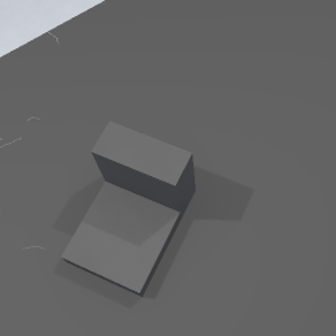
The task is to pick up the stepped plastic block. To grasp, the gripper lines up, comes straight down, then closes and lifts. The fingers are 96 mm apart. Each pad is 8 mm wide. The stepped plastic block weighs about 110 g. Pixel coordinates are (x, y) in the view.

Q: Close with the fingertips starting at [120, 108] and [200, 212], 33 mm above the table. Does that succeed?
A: No.
